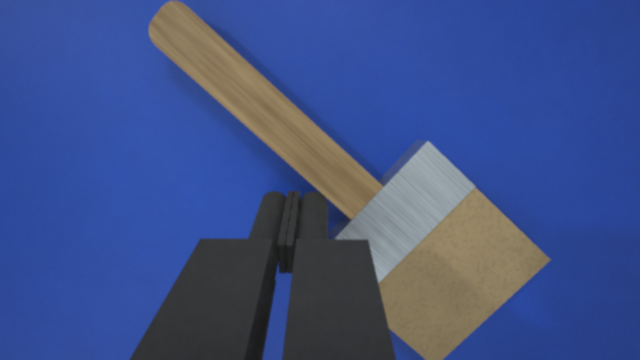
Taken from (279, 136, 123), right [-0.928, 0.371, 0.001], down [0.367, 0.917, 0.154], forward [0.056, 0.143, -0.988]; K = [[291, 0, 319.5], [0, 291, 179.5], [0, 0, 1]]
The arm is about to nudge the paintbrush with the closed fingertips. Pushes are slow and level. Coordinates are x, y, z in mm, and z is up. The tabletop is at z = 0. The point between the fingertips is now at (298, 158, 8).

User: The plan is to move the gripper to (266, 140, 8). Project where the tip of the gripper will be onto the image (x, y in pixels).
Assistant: (353, 133)

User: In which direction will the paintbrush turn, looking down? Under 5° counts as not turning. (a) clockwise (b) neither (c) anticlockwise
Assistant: a

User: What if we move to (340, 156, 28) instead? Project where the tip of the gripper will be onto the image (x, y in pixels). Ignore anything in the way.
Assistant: (176, 255)

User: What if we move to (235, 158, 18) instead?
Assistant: (456, 145)

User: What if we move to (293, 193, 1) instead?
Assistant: (338, 267)
